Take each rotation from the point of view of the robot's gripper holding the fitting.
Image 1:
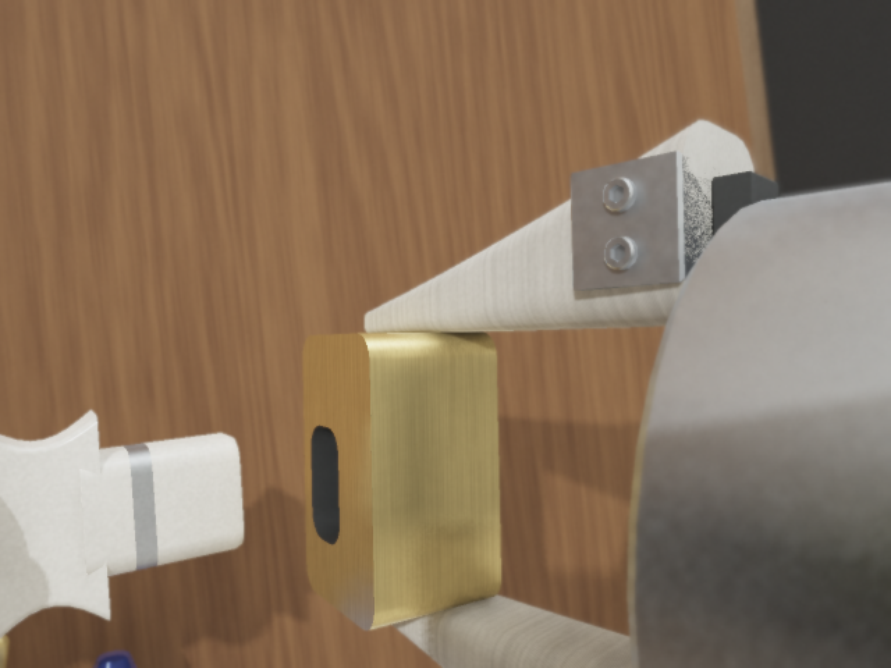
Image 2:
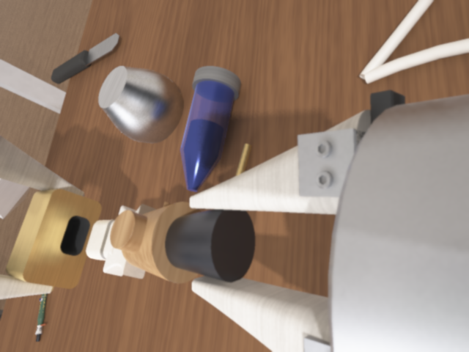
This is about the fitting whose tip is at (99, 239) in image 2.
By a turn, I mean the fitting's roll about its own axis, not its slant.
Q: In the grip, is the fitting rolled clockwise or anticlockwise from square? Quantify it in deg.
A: 22 deg clockwise
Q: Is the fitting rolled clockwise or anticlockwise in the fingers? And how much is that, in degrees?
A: 22 deg clockwise
